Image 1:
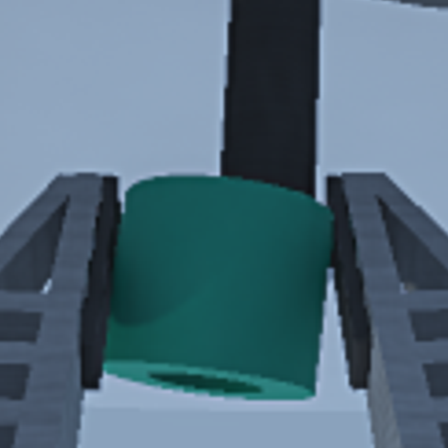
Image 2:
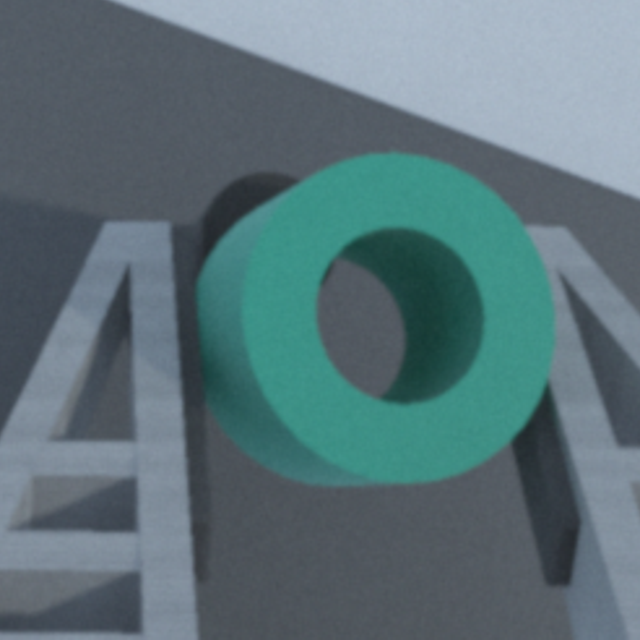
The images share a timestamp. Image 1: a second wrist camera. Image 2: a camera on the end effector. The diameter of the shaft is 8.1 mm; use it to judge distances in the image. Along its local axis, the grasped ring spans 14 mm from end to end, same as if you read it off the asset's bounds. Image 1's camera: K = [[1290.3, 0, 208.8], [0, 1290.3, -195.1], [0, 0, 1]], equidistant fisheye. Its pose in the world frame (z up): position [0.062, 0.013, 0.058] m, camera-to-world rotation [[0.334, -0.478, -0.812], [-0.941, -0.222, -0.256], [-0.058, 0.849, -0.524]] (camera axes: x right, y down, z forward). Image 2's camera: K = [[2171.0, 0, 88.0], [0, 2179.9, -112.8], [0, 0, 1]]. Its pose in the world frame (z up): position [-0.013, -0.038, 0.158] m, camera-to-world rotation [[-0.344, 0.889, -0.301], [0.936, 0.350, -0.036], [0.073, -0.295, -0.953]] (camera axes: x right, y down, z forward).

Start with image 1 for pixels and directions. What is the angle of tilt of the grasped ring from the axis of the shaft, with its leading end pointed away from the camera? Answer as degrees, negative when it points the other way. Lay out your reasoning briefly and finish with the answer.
Leading end at (230, 205)
10 mm back along its center line: (213, 328)
If it were straight, that would be at (223, 329)
The difference has a component of 0.4 px toward the camera
At about 1.89 px/mm, that's 0.4 / 1.89 = 0.2 mm
Its tail end leans asin(0.2 / 10) = 1° that way, so its leading end points away from the camera
So: 1

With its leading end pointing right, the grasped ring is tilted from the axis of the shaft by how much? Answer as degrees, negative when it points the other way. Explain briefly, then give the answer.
Leading end at (230, 205)
10 mm back along its center line: (213, 328)
If it were straight, that would be at (223, 329)
The difference has a component of 10.0 px left
At about 13.16 px/mm, that's 10.0 / 13.16 = 0.8 mm
Its tail end leans asin(0.8 / 10) = 5° that way, so its leading end points right
So: 5

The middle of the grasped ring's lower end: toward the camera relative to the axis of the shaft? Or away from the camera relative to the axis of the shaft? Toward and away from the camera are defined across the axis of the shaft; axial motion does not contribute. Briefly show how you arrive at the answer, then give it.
Leading end at (230, 205), shaft at (267, 197)
Gap along the axis ≈ 2.3 mm
Pushed straight on, it lands at (231, 178)
Its miss has a component of 17.9 px toward the camera
Scale that way ≈ 3.1 px/mm
Offset = 17.9 / 3.1 = 5.8 mm
So: Toward
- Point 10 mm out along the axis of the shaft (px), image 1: (261, 314)
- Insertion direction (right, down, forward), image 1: [0.06, -0.85, 0.52]
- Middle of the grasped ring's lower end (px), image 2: (329, 336)
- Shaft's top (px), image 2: (269, 240)
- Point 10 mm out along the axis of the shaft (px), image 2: (297, 214)
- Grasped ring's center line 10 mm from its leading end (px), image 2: (377, 321)
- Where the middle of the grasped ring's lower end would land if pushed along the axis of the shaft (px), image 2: (322, 340)

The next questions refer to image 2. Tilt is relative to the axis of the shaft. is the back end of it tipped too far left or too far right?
right

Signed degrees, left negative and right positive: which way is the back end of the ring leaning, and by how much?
+4°
